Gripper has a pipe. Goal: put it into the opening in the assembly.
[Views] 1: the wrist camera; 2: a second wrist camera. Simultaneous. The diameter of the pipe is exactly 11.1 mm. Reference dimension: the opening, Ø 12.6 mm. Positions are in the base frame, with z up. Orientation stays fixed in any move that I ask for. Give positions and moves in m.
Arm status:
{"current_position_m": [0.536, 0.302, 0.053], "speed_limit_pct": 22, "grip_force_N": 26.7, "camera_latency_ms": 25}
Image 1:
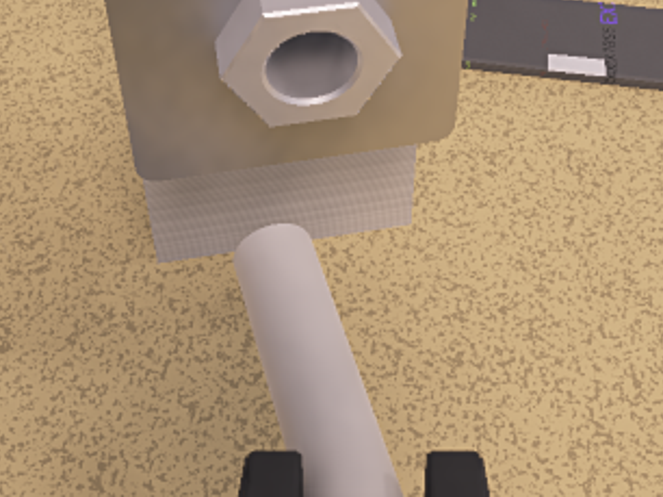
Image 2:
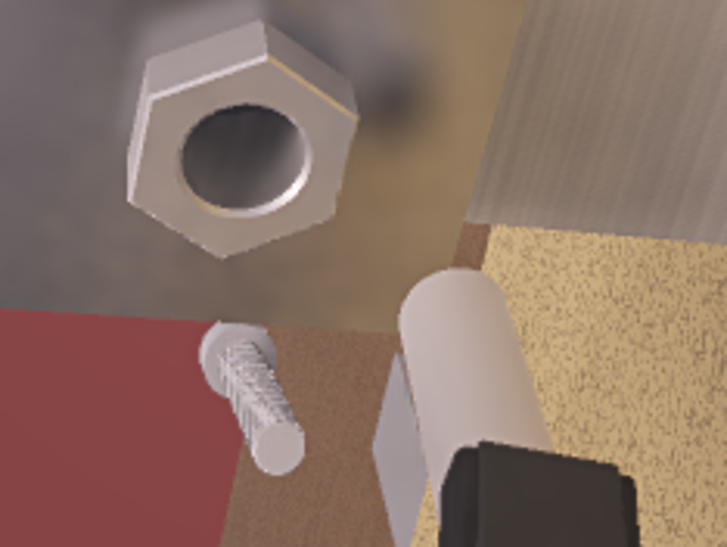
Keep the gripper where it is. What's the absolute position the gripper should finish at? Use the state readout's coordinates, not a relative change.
[0.536, 0.302, 0.053]
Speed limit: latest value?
22%
